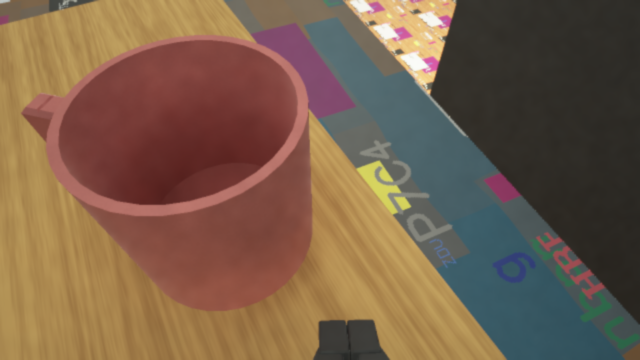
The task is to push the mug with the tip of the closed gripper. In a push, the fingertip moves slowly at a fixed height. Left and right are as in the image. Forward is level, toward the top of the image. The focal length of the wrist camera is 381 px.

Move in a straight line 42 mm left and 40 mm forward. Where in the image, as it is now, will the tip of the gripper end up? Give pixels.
(245, 231)

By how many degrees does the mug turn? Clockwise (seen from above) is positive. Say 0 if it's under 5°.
0
